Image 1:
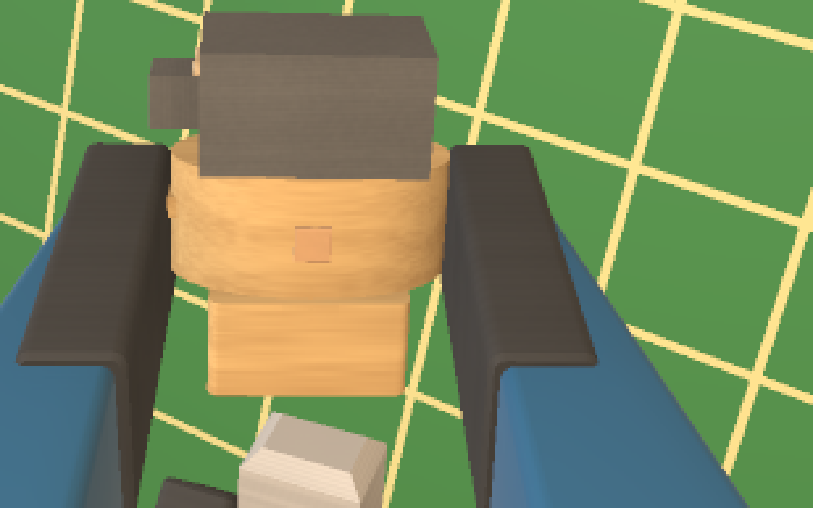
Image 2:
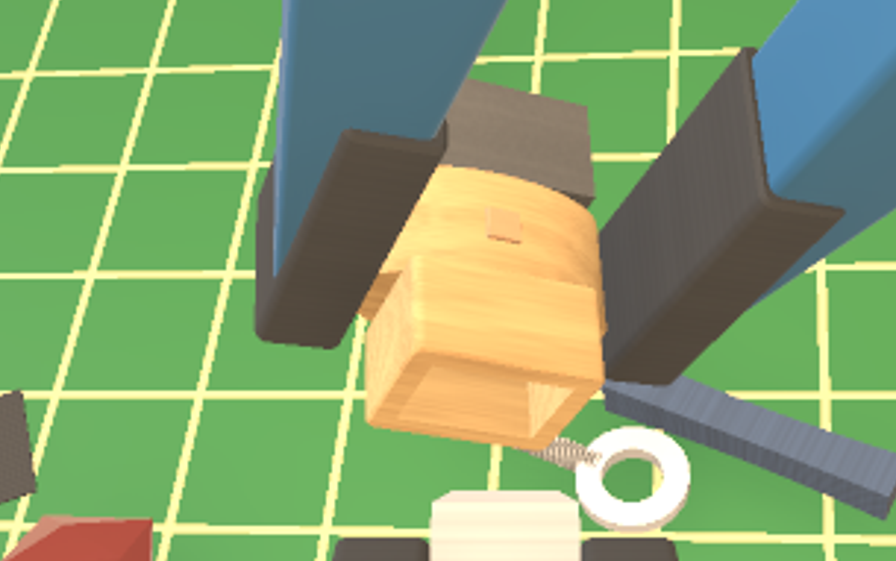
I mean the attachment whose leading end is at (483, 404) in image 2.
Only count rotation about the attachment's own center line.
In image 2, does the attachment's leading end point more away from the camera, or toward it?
toward
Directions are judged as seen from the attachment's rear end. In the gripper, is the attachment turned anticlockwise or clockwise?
anticlockwise
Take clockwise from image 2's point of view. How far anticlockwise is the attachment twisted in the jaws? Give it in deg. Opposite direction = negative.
-2.7
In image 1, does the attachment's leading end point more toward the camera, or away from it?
away
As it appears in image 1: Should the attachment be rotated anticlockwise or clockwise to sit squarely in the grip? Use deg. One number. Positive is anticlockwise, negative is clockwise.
-2.7
